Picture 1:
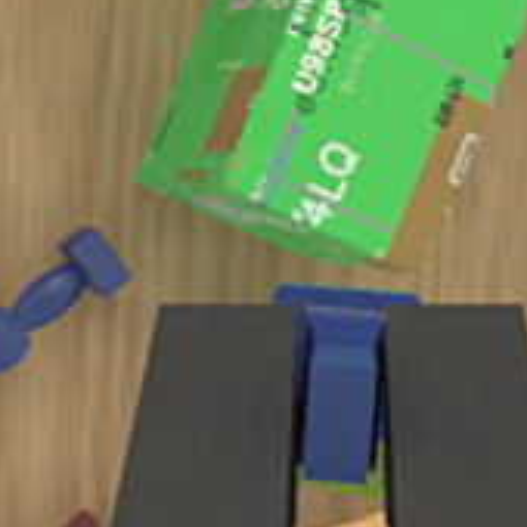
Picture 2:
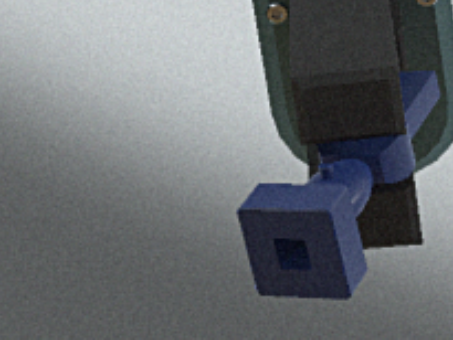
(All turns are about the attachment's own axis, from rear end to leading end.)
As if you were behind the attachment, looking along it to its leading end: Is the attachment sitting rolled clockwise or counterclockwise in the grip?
clockwise
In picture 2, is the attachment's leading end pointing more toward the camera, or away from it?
toward
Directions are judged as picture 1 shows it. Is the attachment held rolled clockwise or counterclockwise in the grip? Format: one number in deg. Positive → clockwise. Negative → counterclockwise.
4
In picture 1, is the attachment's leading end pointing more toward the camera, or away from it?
away
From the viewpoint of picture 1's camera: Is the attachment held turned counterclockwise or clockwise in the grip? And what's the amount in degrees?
clockwise, 4°
